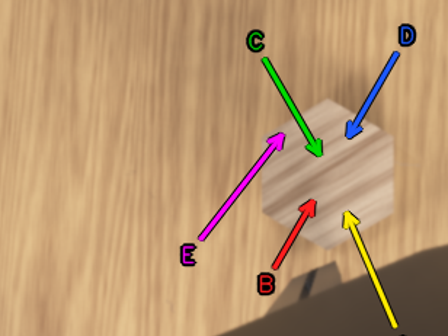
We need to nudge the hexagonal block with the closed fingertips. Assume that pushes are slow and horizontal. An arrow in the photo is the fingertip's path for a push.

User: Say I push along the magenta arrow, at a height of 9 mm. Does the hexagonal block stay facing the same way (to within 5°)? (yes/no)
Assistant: no

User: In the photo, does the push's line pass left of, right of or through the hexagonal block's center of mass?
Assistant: Left of it

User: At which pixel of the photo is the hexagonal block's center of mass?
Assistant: (329, 172)

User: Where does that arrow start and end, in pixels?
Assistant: From (201, 238) to (281, 135)
